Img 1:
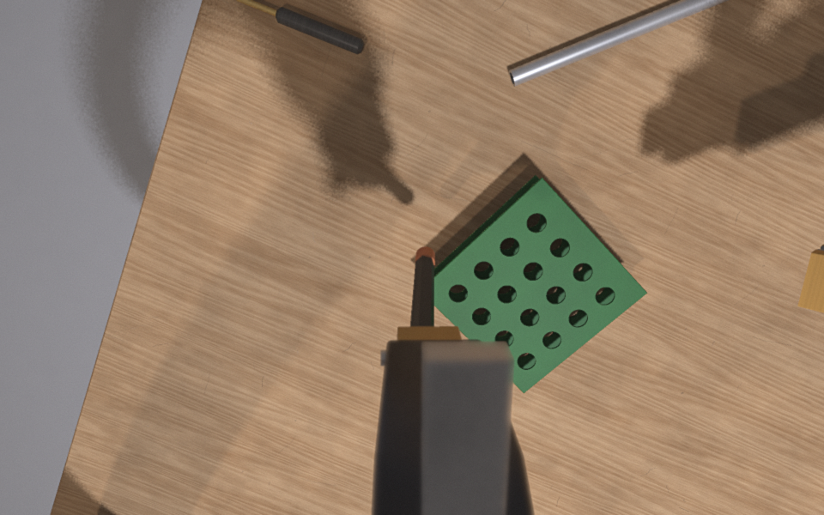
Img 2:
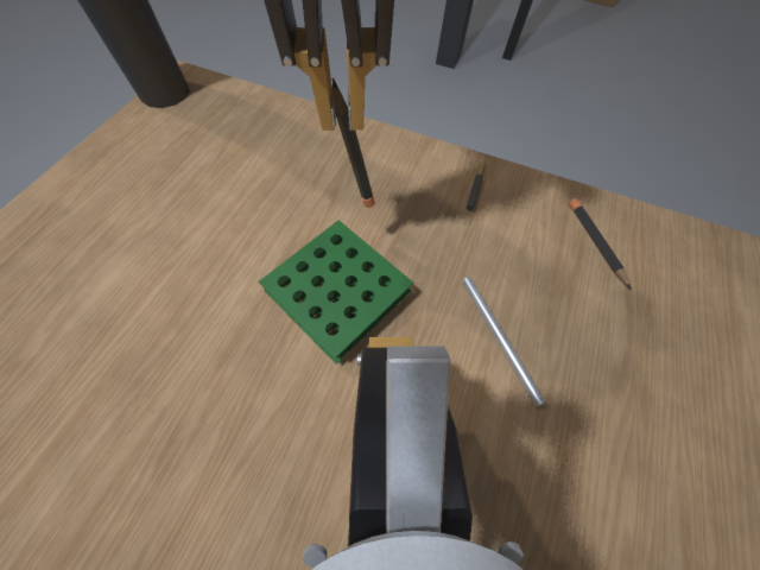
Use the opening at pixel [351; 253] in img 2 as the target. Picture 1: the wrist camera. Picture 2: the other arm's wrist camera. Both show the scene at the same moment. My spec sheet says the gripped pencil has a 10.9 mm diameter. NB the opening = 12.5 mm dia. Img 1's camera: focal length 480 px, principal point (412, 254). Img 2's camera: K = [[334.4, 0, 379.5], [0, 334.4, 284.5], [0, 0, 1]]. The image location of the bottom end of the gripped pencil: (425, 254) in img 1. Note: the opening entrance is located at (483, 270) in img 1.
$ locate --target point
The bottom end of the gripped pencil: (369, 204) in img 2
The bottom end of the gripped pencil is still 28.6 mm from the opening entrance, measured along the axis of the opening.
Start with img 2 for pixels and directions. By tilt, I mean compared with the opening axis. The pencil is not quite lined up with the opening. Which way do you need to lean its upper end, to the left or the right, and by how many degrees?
To the right, 11.3°

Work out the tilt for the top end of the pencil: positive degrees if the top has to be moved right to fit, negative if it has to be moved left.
+11.3°

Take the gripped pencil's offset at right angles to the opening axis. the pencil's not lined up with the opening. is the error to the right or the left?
to the right

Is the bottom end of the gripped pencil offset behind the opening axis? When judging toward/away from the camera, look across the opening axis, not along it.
Yes

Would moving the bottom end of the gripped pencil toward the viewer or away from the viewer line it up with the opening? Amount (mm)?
37 mm toward

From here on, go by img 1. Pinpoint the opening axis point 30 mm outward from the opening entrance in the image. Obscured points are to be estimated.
(489, 285)

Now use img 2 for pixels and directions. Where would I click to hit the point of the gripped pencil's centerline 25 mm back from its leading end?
(364, 185)

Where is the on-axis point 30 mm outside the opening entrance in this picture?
(350, 235)

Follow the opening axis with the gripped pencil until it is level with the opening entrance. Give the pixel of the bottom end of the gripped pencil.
(369, 222)

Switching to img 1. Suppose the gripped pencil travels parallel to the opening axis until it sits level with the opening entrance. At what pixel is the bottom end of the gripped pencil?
(425, 243)

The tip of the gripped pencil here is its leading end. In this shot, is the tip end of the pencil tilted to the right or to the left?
It's tilted to the right.
